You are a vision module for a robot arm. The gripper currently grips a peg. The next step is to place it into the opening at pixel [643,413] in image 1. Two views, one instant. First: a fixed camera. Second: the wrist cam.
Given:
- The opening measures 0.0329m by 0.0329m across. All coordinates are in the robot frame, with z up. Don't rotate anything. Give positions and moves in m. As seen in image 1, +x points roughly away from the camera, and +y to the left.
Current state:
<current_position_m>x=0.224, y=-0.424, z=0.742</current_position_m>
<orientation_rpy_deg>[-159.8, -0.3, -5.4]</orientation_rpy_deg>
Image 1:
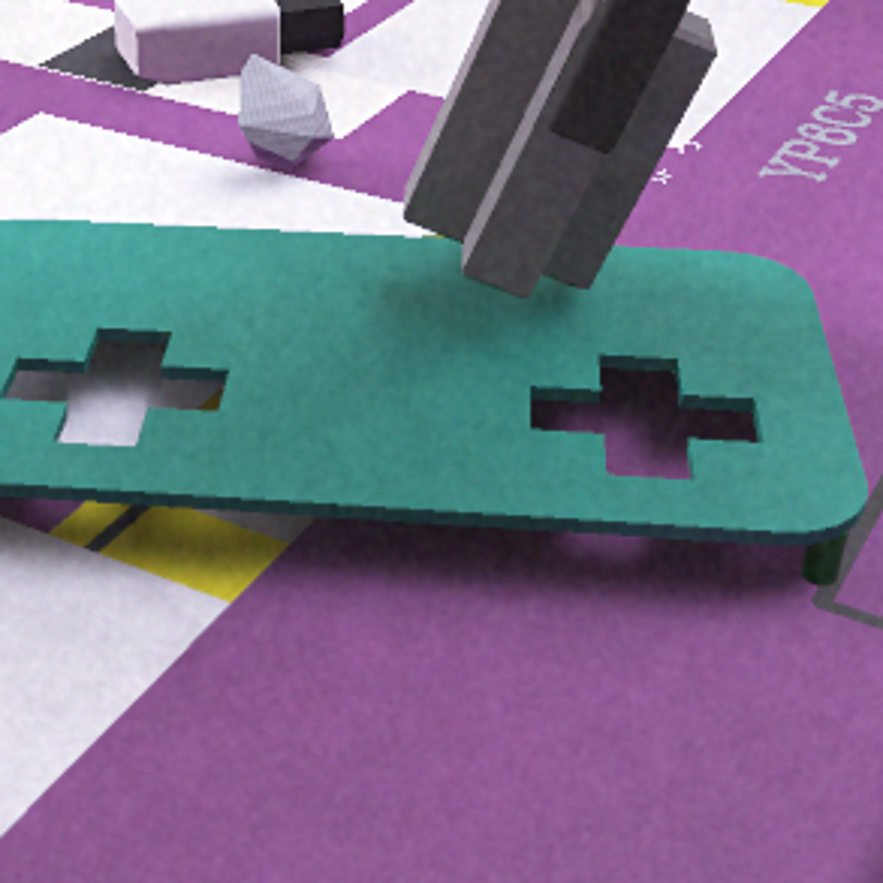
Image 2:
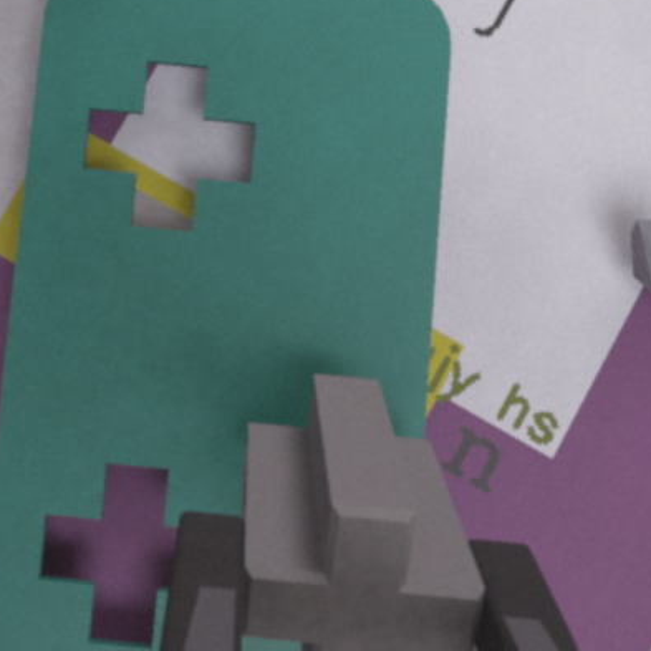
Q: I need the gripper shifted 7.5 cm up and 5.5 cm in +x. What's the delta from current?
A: x=0.055, y=0.000, z=0.075
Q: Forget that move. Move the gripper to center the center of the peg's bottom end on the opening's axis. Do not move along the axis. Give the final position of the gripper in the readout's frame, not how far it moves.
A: x=0.186, y=-0.443, z=0.742
